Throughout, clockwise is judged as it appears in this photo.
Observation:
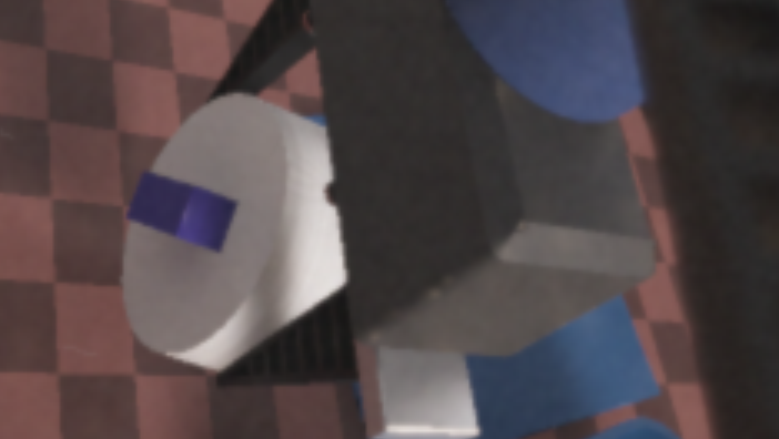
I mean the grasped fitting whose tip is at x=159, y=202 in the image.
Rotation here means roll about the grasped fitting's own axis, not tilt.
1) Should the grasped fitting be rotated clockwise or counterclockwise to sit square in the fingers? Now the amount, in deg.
Counterclockwise, 32°
